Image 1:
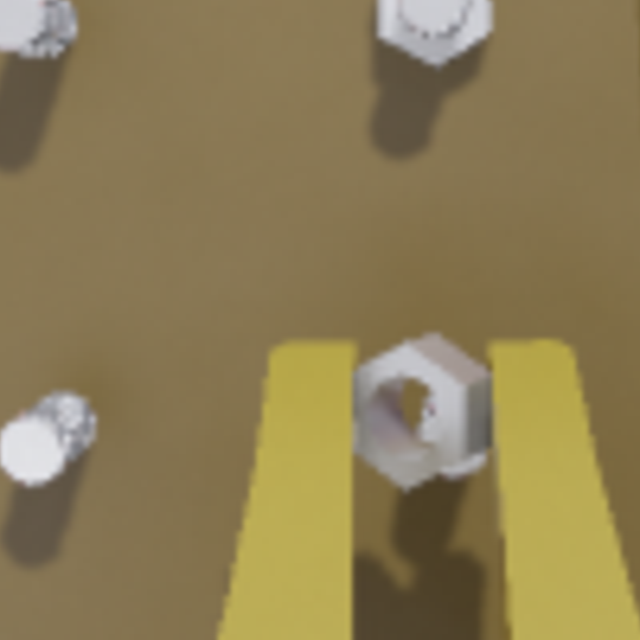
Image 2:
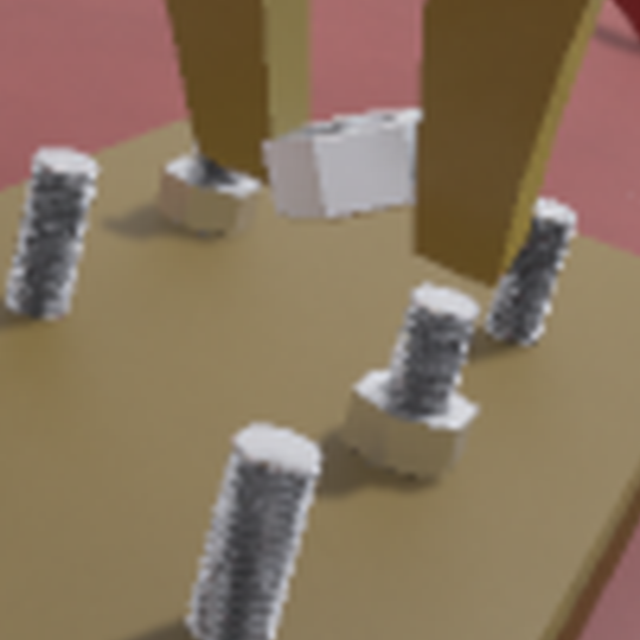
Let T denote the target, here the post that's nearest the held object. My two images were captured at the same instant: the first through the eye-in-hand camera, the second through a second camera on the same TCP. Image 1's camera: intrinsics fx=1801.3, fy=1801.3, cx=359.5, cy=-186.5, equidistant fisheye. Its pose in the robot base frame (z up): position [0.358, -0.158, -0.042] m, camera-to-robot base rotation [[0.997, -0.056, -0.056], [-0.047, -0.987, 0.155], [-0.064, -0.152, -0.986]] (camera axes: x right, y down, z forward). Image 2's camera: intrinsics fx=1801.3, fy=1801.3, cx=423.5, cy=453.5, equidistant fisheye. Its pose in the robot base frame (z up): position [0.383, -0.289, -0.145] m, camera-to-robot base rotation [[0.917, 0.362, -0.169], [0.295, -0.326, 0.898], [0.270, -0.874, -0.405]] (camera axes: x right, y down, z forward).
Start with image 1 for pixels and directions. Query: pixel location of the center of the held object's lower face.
(437, 404)
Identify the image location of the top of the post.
(452, 444)
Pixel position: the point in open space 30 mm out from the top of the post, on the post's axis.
(446, 529)
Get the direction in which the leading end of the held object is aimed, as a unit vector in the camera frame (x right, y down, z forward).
[0.50, 0.10, 0.86]
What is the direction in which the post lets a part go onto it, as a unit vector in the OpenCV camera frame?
[0.06, 0.15, 0.99]
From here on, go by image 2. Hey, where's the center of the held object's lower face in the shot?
(362, 203)
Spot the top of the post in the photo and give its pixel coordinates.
(278, 446)
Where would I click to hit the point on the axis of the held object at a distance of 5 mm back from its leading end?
(348, 127)
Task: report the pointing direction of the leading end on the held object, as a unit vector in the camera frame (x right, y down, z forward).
[0.16, 0.94, 0.30]
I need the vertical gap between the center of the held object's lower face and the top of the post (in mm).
15.2 mm
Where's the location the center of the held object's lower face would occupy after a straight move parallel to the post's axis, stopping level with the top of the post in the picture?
(303, 413)
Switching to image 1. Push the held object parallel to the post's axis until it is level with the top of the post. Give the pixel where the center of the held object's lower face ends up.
(441, 373)
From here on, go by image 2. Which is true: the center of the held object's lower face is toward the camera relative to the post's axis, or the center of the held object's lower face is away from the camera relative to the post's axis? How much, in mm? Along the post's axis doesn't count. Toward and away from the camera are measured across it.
away, 6.1 mm
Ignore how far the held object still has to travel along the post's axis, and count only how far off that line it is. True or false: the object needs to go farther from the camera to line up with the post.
False
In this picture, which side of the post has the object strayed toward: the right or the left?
It has strayed toward the right.
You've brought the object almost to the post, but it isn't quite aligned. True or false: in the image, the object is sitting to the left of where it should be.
False
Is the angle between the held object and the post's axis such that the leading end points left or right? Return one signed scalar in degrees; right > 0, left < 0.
25
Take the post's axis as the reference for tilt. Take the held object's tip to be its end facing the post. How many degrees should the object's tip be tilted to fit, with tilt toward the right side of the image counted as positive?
-25°
